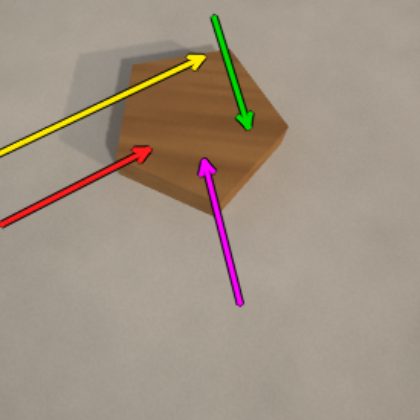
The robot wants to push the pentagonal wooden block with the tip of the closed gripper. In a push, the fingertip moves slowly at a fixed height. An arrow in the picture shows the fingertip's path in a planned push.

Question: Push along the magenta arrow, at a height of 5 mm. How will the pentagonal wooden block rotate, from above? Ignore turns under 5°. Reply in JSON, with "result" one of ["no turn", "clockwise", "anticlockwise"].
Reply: {"result": "no turn"}
